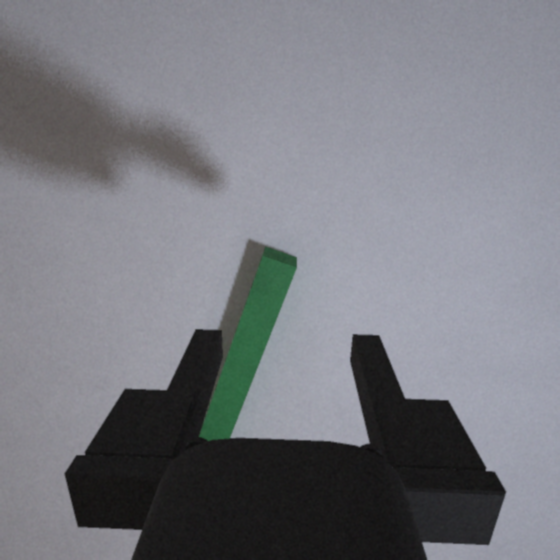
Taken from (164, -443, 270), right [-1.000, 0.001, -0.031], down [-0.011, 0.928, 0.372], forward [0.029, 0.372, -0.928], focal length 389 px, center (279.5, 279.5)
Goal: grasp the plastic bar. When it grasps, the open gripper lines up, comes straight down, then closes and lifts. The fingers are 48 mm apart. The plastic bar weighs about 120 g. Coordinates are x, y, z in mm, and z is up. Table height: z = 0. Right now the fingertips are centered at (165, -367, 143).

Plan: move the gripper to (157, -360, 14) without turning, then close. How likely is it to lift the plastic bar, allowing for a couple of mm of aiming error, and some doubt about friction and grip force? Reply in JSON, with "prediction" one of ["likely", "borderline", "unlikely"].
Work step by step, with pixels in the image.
Open fingertips: (266, 253) and (335, 255)
Their height above the table: 14 mm
Way in: a finger hits the plastic bar at (263, 263).
Answer: {"prediction": "unlikely"}

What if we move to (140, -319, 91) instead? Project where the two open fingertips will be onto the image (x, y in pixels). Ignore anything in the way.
(289, 368) and (377, 371)

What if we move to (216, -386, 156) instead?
(61, 309) and (205, 314)

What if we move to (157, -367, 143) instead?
(244, 341) and (372, 345)

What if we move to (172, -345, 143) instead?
(209, 389) and (329, 393)

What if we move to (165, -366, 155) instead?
(217, 359) and (355, 364)

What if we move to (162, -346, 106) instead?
(244, 339) and (343, 342)

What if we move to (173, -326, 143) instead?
(209, 426) and (324, 430)
